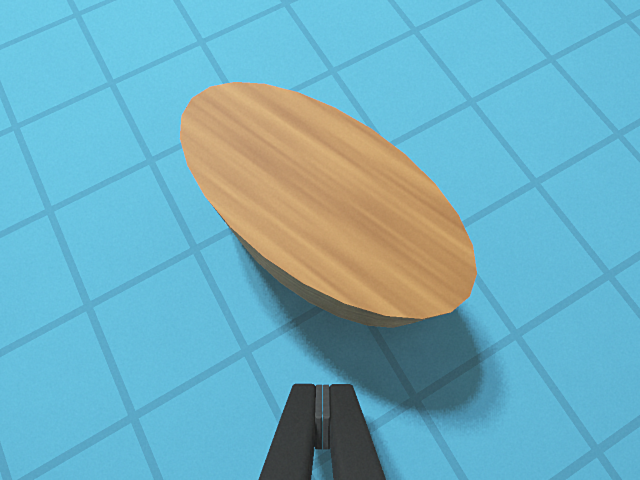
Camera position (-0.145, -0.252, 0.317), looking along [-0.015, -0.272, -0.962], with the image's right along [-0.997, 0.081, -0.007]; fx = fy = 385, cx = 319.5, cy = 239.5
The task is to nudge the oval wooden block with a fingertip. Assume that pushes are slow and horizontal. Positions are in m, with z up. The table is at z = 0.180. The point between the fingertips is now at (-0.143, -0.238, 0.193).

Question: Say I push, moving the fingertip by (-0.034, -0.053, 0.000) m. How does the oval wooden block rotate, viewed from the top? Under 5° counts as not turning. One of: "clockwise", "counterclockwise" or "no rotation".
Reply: counterclockwise

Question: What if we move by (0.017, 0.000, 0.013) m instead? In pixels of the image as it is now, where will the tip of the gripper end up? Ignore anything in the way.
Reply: (258, 410)

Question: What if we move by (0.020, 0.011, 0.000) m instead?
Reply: (258, 446)

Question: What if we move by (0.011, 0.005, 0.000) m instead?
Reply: (286, 418)
